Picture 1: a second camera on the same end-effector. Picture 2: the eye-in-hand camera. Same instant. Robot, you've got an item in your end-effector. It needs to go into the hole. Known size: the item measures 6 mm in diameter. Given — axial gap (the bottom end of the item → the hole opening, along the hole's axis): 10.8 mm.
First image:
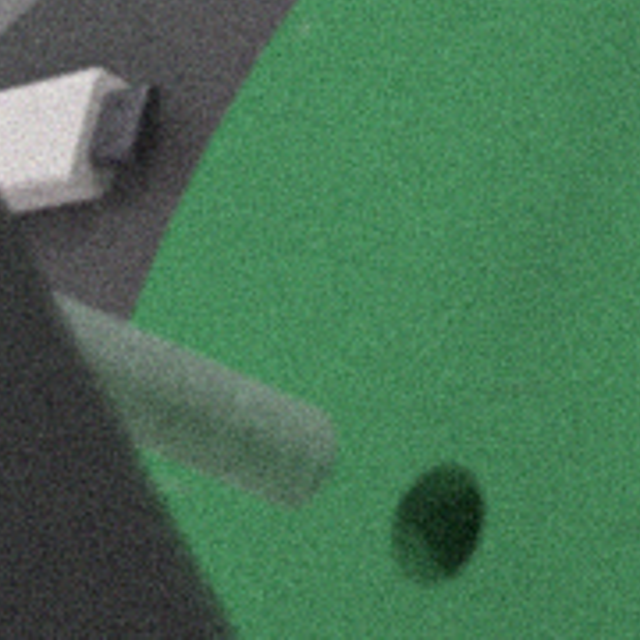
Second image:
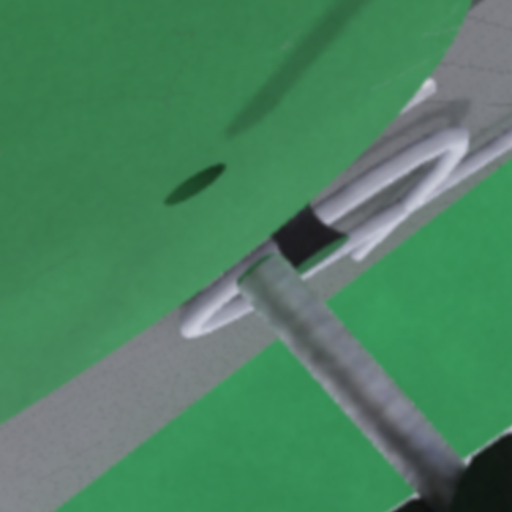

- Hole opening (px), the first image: (437, 524)
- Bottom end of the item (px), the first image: (310, 462)
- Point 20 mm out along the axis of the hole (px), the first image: (193, 401)
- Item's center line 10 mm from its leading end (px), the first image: (173, 403)
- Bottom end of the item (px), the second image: (254, 267)
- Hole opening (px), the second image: (195, 185)
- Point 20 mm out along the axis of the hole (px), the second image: (307, 336)
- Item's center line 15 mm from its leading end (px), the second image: (348, 373)
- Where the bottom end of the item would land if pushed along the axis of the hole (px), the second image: (194, 185)
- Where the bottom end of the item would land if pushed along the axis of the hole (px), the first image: (438, 526)
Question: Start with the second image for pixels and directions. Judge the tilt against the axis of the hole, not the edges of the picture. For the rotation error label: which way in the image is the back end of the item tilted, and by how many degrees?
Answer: Right, 5.0°
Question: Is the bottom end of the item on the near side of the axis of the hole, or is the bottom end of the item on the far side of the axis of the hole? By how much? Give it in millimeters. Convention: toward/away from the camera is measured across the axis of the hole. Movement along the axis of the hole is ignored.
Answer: 0.2 mm to the near side
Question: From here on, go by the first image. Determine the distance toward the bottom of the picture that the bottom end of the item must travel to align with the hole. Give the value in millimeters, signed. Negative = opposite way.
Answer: -0.1
